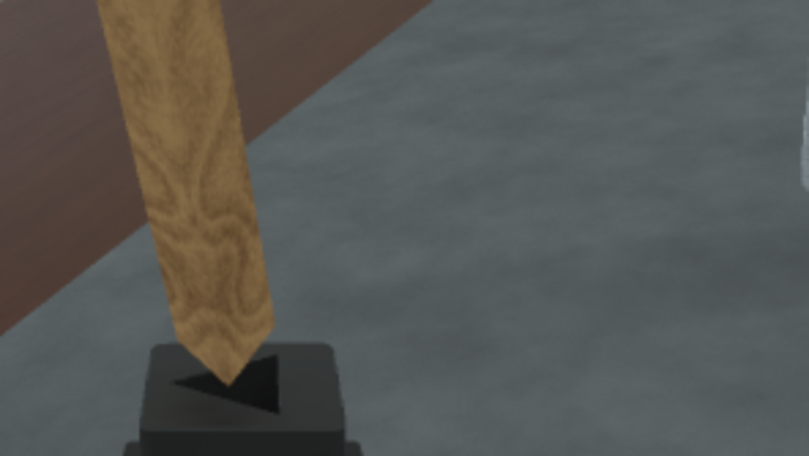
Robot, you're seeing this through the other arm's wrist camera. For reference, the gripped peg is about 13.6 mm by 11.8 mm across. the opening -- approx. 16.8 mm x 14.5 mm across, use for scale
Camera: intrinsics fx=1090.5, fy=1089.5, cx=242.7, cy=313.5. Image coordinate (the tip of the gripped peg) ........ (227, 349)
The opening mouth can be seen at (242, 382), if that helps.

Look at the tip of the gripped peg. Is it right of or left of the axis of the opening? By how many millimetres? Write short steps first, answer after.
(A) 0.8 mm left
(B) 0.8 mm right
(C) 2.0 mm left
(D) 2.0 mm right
Tip at (227, 349), opening at (242, 382)
Gap along the axis ≈ 5.2 mm
Pushed straight in, it lands at (227, 383)
Its miss has a component of 15.0 px left
Scale that way ≈ 7.35 px/mm
Offset = 15.0 / 7.35 = 2.0 mm
So: C

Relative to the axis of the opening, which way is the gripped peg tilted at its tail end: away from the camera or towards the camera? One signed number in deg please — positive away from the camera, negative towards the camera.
-9

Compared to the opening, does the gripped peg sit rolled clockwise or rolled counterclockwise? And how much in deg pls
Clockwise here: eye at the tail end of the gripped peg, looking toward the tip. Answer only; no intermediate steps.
29° clockwise

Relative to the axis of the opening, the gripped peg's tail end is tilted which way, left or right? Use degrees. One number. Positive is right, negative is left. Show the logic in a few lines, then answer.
Tip at (227, 349)
30 mm back along its center line: (185, 150)
If it were straight, that would be at (224, 132)
The difference has a component of 38.3 px left
At about 8.33 px/mm, that's 38.3 / 8.33 = 4.6 mm
Its tail end leans asin(4.6 / 30) = 9° that way, so its tip points right
So: -9

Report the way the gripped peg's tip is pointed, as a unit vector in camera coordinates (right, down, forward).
[0.15, 0.81, 0.57]

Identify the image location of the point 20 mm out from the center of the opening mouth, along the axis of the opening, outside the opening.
(242, 246)

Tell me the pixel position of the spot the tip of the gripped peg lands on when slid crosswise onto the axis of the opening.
(242, 348)
